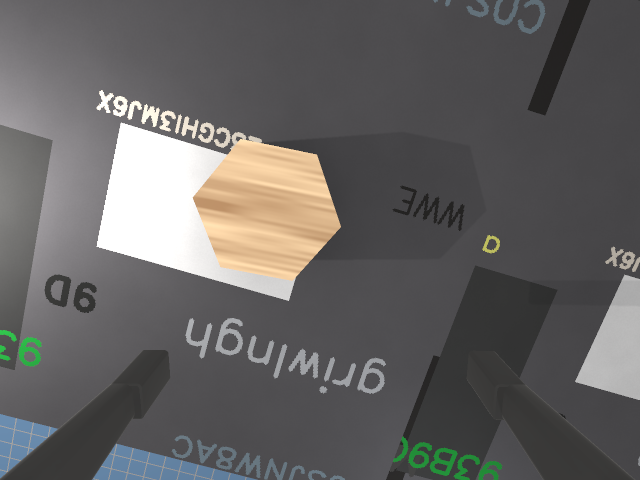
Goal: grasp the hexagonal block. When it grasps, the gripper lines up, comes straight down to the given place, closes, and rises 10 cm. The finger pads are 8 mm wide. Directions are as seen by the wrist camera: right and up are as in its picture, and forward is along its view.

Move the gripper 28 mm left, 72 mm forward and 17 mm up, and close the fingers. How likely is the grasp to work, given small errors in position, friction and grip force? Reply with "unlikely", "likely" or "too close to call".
unlikely

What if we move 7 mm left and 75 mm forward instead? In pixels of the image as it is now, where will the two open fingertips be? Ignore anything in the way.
[210, 320] and [402, 321]

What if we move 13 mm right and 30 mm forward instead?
[227, 342] and [470, 342]
